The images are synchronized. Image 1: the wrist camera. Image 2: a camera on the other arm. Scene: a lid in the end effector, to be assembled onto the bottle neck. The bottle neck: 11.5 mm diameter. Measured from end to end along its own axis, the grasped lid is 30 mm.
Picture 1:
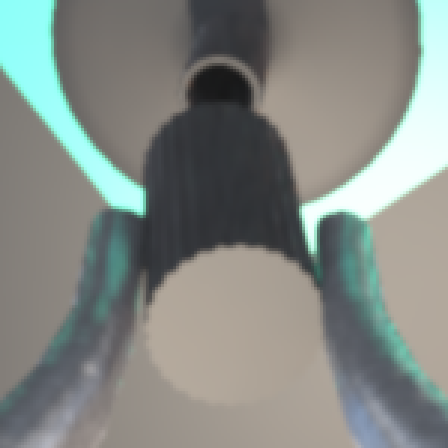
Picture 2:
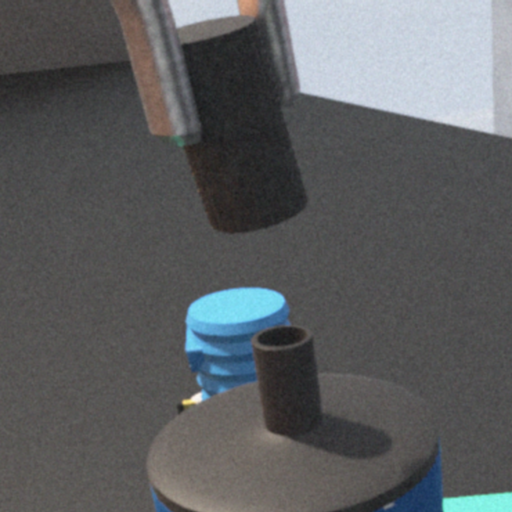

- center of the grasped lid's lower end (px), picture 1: (216, 168)
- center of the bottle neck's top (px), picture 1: (220, 95)
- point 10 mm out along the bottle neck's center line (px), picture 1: (212, 125)
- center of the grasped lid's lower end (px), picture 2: (259, 211)
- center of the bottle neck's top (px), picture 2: (282, 336)
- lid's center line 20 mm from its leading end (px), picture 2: (222, 96)
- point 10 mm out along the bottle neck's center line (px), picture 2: (275, 286)
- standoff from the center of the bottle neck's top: 24.6 mm
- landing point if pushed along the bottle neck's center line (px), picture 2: (278, 341)
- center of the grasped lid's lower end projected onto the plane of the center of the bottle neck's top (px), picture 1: (235, 90)
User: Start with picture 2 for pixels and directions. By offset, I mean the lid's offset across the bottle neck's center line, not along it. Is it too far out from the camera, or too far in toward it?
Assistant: Too far in toward the camera, 2.1 mm.
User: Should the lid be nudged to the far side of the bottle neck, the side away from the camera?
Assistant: Yes
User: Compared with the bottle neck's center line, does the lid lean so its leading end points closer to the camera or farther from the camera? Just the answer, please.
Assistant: farther
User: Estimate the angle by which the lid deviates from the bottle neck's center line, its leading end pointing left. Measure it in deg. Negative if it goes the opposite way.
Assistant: -9
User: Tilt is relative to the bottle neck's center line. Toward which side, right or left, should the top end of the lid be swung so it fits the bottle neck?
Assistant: right
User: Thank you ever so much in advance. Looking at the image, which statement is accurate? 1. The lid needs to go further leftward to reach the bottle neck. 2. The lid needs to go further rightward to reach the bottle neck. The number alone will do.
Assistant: 2
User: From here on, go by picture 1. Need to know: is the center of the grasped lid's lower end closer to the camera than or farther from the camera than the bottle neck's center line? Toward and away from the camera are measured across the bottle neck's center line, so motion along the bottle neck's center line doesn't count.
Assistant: closer
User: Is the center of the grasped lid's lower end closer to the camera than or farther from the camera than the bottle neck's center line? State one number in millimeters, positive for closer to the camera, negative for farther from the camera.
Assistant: 1.3
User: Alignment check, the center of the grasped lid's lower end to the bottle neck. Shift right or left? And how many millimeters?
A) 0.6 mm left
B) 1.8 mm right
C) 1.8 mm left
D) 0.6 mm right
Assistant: C
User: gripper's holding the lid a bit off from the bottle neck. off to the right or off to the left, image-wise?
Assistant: to the right
